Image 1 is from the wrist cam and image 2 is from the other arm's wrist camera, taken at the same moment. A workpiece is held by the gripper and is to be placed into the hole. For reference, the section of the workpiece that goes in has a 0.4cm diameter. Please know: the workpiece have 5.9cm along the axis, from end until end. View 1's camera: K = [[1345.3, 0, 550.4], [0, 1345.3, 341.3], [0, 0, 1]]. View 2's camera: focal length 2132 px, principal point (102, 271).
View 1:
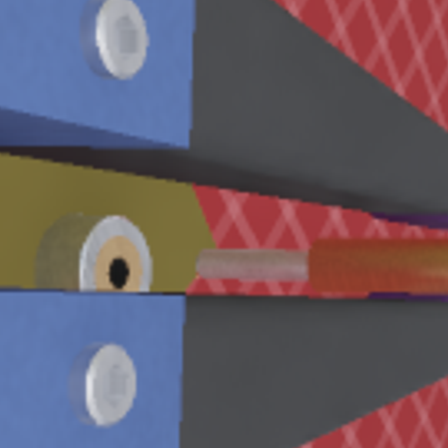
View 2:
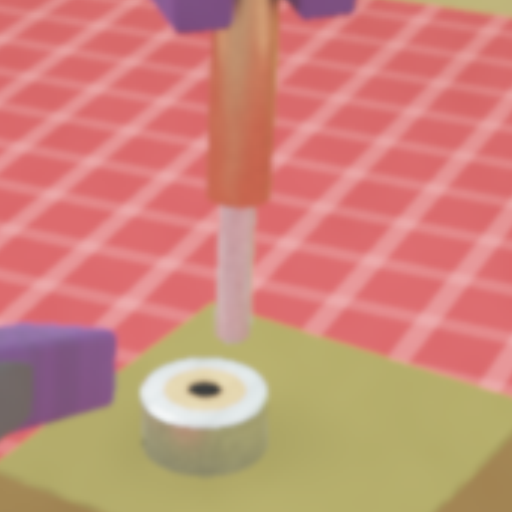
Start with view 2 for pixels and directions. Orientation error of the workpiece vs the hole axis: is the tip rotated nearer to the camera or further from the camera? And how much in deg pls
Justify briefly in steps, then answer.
If it were straight, the workpiece would be seen about 60° from end-on
It's seen about 61° from end-on
Its rear end leans 61 - 60 = 1° further from the camera, so its tip points nearer to the camera
Answer: 1° nearer
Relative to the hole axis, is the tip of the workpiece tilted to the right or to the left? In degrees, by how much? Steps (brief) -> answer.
Tip at (232, 337)
30 mm back along its center line: (242, 93)
If it were straight, that would be at (233, 95)
The difference has a component of 8.9 px to the right
At about 9.32 px/mm, that's 8.9 / 9.32 = 1.0 mm
Its rear end leans asin(1.0 / 30) = 2° that way, so its tip points to the left
Answer: 2° left
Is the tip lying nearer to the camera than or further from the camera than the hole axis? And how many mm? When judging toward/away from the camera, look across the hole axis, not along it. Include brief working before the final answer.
View 2: tip at (232, 337), hole at (204, 389)
View 1: tip at (201, 264), hole at (118, 272)
Let g be the gap along the axis, d the offset away from view 2's camera, and s the offset to the right in view 2
s ≈ 3.2 mm
In view 2 it looks 5.9 mm out along the axis: 0.86 g + 0.52 d = 5.9
In view 1 it looks 10.5 mm out along the axis: 0.8 g - 0.57 d + 0.18 s = 10.5
Solving: g = 9.4 mm, d = -4.2 mm
Answer: 4.2 mm nearer
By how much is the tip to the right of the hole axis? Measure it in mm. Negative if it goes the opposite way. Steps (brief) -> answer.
Tip at (232, 337), hole at (204, 389)
Gap along the axis ≈ 9.4 mm
Pushed straight in, it lands at (232, 408)
Its miss has a component of 27.4 px to the right
Scale that way ≈ 8.56 px/mm
Offset = 27.4 / 8.56 = 3.2 mm
Answer: 3.2
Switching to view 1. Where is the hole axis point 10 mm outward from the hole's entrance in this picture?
(183, 276)
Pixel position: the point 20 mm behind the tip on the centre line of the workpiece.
(334, 265)
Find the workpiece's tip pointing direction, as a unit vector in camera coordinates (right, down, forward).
[-0.94, -0.03, 0.33]
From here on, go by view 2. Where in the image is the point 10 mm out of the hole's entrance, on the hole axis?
(204, 315)
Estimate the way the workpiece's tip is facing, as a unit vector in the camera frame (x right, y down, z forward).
[-0.01, 0.89, 0.46]
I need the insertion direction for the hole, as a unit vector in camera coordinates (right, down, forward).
[0.02, 0.88, 0.47]
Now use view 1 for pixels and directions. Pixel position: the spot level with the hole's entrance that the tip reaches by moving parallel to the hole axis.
(141, 260)
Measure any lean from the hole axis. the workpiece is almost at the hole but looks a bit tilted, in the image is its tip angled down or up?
its tip is angled down.
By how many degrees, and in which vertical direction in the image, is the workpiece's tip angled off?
2° down
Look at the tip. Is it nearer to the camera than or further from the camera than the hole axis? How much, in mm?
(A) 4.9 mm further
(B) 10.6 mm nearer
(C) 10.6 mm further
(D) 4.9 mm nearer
A
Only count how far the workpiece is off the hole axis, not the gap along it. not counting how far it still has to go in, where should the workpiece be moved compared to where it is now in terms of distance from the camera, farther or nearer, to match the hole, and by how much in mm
nearer, 4.9 mm
